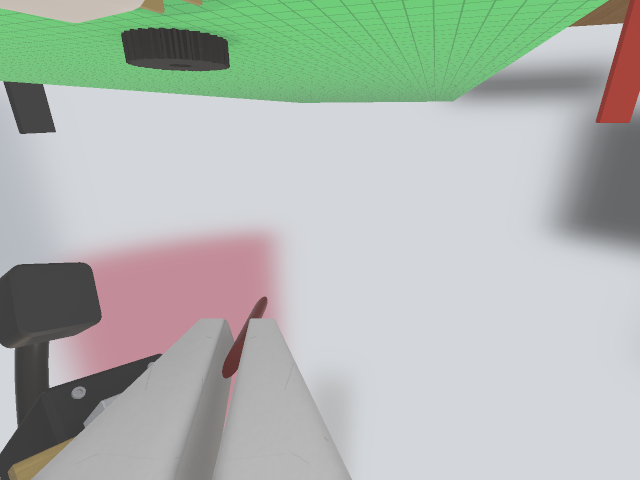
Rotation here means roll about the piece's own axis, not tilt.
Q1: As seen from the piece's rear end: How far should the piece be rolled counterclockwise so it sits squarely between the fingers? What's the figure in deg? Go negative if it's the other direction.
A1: +28.1
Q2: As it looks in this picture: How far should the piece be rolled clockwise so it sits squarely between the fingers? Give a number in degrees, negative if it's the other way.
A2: -28.1
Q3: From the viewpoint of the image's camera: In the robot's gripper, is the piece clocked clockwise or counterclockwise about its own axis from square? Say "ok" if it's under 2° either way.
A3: Clockwise
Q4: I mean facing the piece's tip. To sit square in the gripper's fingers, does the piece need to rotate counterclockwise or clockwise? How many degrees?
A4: 28.1° clockwise
